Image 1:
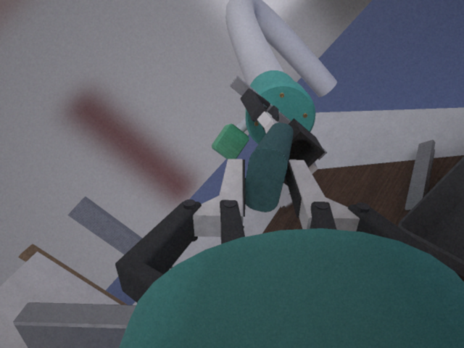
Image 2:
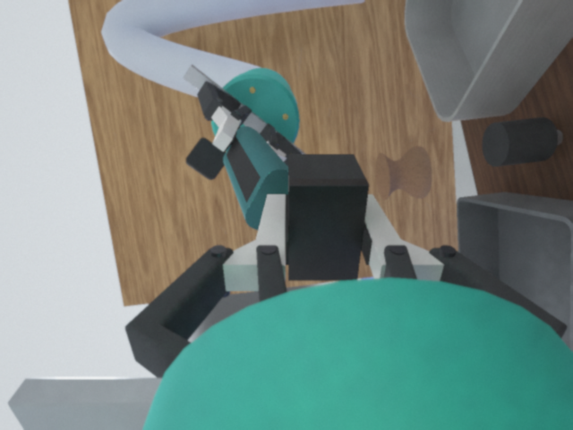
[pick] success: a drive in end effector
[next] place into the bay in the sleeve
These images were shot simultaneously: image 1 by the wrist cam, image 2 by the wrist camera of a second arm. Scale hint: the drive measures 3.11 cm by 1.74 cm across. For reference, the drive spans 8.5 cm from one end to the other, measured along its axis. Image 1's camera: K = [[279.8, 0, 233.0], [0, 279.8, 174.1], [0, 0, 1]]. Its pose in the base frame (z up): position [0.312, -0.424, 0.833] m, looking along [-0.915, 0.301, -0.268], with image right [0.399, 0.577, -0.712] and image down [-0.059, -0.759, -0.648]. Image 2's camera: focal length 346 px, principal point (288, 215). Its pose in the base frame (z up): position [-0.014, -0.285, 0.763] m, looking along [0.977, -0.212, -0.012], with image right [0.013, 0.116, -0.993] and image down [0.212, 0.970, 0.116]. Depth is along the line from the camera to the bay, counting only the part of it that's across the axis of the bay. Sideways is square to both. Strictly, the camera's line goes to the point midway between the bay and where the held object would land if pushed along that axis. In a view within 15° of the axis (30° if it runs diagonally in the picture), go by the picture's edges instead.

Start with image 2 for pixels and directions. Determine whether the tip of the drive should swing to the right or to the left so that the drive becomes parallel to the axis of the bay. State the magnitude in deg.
Left, 16 degrees
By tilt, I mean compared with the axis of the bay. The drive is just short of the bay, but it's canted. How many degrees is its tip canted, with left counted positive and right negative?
-16°
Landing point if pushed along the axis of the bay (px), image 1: (278, 141)
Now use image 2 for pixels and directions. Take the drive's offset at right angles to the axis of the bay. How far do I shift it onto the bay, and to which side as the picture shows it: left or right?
20.7 mm to the right
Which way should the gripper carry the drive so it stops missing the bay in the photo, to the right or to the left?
It should carry it to the right.
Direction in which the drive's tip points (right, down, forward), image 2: [0.28, 0.44, -0.85]
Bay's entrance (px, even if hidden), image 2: (318, 198)
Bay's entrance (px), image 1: (294, 160)
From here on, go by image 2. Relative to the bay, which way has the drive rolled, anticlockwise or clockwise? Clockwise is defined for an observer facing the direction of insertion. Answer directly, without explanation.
Anticlockwise
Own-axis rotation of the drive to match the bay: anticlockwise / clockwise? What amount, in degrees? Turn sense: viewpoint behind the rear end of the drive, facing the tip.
Clockwise, 31 degrees
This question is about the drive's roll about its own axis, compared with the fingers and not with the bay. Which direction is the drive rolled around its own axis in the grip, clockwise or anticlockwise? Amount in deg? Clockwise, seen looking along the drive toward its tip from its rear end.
Clockwise, 9 degrees
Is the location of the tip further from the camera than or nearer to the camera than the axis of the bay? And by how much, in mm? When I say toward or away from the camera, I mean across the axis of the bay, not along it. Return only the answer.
Further, 2.9 mm
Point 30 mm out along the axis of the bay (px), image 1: (300, 180)
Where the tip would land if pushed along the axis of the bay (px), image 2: (272, 206)
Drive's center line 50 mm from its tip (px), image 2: (251, 166)
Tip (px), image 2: (272, 201)
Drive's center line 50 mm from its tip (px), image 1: (271, 161)
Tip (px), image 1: (278, 143)
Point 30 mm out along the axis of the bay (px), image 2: (314, 172)
